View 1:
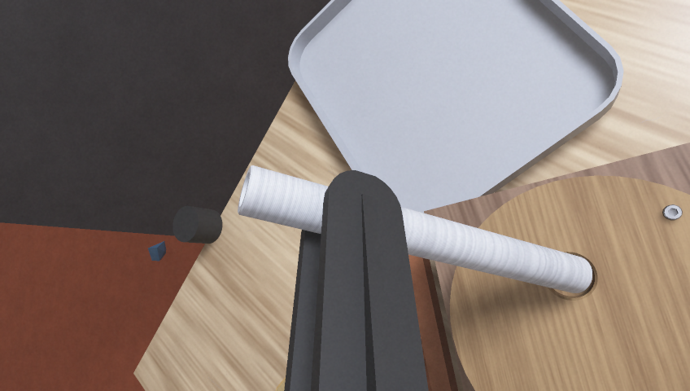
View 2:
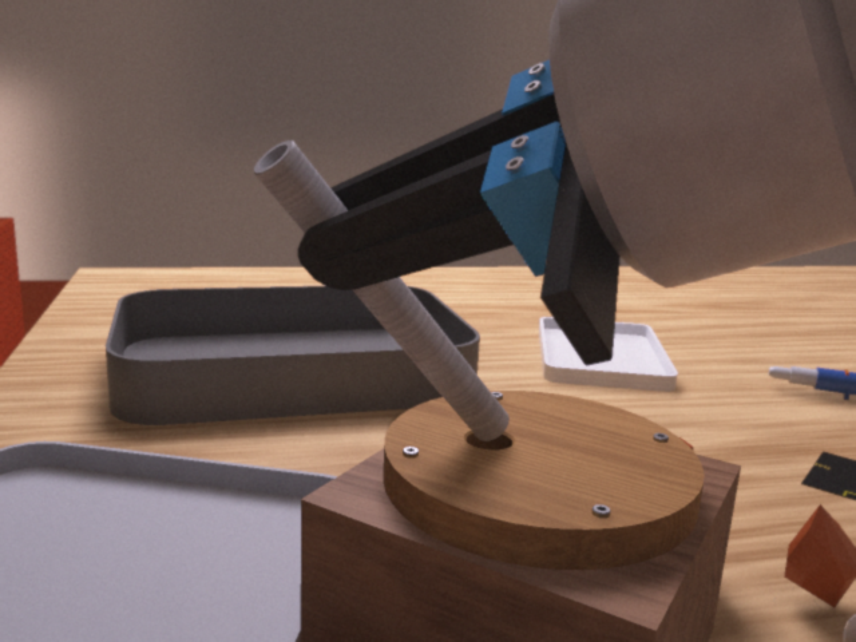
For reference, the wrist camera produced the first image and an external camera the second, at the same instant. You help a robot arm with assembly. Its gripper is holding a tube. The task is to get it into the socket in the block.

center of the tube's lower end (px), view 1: (575, 274)
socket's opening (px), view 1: (569, 275)
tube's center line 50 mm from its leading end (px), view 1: (461, 245)
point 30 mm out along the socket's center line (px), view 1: (571, 278)
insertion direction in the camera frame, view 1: [0.47, 0.15, 0.87]
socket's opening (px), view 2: (489, 438)
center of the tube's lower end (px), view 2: (492, 425)
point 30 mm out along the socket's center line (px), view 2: (495, 355)
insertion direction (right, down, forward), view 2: [-0.05, 0.96, 0.28]
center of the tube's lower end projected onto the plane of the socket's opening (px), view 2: (491, 436)
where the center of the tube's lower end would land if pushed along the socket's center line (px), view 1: (574, 274)

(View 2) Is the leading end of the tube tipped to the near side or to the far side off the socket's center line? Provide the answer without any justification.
far side

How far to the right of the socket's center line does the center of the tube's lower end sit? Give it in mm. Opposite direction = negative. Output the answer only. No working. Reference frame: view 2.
0.5

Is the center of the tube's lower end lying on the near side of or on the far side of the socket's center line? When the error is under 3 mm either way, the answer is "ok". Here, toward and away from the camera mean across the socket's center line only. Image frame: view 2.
ok

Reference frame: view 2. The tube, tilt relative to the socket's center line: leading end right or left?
right

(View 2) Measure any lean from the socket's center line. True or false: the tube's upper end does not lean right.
true
